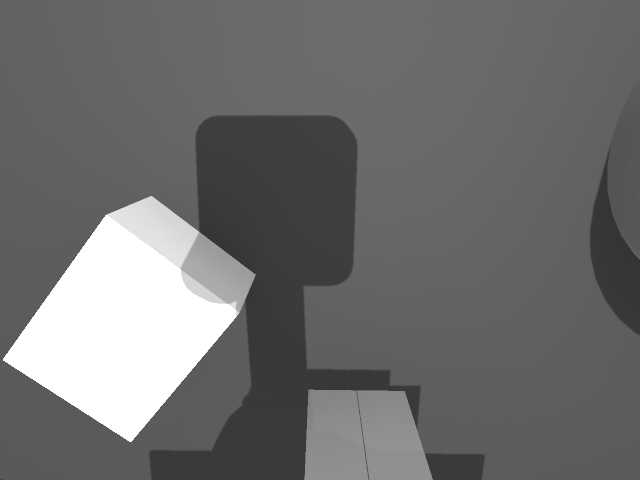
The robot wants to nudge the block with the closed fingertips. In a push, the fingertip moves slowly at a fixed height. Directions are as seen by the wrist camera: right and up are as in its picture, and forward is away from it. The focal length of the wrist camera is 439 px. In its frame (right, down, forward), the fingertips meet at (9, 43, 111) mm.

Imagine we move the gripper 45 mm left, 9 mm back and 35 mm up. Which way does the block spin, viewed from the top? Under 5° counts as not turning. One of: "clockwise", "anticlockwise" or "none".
anticlockwise

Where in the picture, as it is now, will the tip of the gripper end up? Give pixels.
(166, 274)

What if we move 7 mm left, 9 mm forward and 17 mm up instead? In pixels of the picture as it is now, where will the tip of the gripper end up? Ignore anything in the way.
(325, 334)

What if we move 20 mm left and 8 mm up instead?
(276, 381)
